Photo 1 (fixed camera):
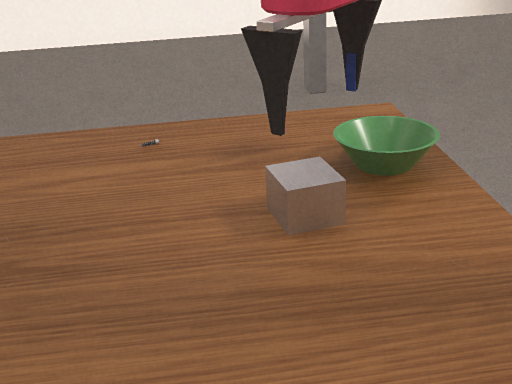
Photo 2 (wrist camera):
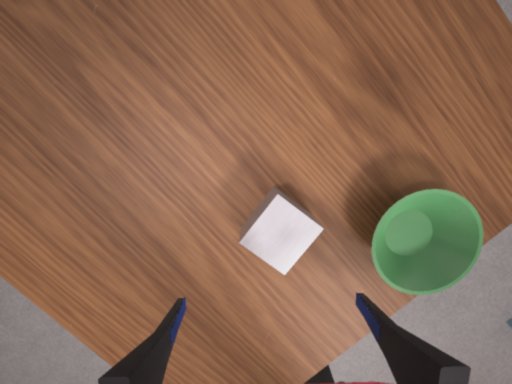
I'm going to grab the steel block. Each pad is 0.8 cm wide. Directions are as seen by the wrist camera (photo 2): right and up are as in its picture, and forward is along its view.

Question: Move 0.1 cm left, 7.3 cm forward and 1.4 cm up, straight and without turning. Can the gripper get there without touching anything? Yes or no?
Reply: Yes
